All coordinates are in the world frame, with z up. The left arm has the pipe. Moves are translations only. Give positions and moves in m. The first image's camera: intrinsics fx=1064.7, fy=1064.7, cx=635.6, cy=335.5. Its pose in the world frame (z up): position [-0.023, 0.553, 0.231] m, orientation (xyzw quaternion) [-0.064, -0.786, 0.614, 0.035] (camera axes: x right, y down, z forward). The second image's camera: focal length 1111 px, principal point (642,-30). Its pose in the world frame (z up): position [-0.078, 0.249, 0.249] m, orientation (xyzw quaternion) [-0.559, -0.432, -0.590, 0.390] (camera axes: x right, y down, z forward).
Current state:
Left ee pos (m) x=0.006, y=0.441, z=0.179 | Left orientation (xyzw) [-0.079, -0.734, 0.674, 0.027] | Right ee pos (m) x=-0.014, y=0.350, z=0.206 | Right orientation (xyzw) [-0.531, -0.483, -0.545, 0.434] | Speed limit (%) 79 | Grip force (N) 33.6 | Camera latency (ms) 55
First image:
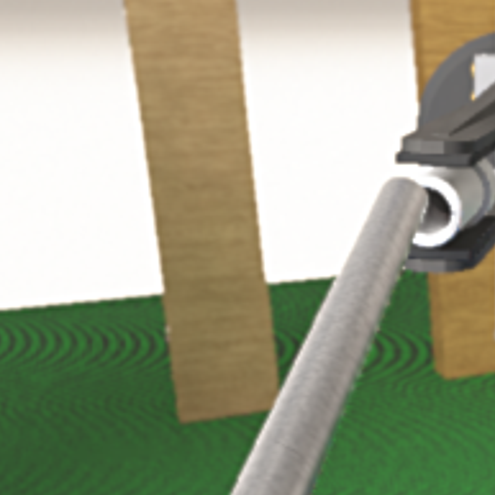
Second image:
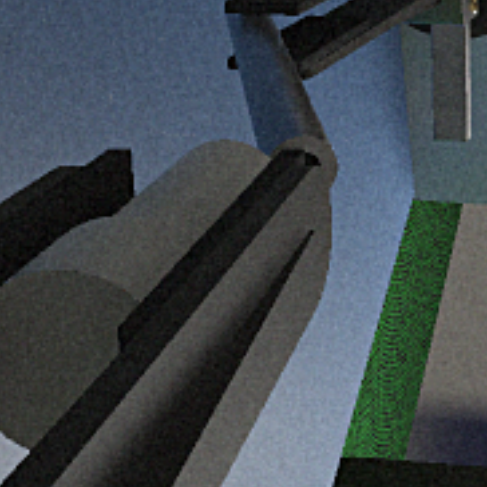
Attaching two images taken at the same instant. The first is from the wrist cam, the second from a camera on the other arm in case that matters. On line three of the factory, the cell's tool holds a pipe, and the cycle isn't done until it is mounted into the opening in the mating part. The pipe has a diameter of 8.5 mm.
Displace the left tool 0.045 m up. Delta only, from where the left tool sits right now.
x=0.000, y=0.000, z=0.045
